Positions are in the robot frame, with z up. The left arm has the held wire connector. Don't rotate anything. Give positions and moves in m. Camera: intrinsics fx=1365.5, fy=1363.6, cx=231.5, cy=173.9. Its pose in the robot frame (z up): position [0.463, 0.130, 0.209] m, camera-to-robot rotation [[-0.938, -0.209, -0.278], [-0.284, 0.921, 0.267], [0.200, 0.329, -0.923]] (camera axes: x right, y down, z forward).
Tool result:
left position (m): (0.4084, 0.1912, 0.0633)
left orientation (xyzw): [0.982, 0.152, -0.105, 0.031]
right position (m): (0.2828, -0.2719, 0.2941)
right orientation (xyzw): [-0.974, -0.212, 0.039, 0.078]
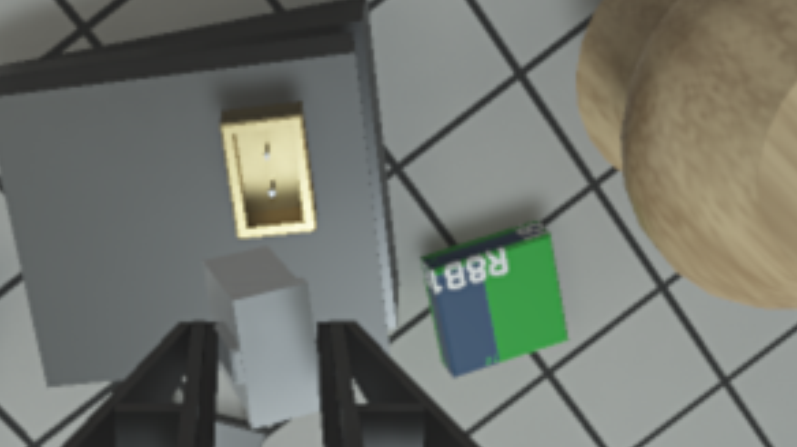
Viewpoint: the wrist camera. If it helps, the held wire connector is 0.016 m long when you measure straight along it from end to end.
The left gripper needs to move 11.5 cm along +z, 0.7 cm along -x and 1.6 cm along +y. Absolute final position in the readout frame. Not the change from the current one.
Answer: (0.4014, 0.2072, 0.1783)
